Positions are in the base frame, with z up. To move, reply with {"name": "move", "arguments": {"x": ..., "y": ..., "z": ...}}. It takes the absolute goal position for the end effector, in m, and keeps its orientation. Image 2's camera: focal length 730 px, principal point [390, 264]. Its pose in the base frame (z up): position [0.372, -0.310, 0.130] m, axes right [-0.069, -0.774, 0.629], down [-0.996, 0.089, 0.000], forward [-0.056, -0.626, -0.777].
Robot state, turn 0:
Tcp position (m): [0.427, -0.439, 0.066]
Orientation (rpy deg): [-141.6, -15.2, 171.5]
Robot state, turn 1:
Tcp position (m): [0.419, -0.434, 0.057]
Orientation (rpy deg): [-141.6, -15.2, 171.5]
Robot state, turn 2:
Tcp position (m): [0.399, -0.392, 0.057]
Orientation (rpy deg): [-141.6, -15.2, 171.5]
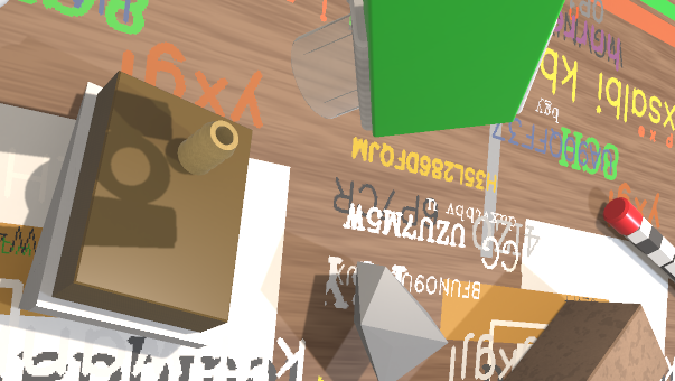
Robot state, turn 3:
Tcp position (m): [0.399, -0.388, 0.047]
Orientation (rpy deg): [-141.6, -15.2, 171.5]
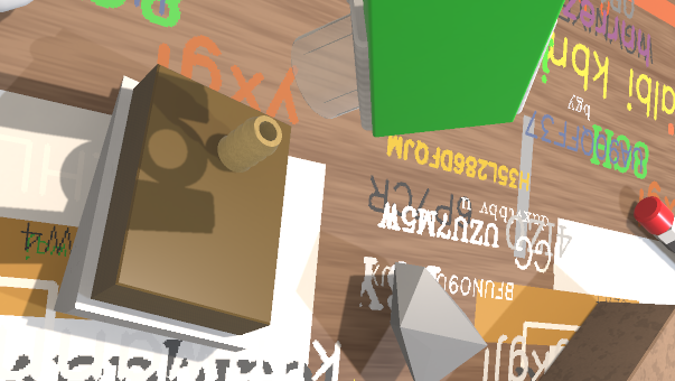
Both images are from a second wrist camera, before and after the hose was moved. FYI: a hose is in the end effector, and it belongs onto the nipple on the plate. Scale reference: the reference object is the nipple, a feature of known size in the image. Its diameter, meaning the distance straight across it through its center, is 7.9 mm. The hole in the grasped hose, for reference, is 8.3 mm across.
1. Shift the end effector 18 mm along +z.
{"name": "move", "arguments": {"x": 0.399, "y": -0.388, "z": 0.065}}
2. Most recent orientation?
[-141.6, -15.2, 171.5]
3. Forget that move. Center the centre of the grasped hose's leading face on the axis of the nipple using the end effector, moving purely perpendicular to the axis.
{"name": "move", "arguments": {"x": 0.399, "y": -0.393, "z": 0.047}}
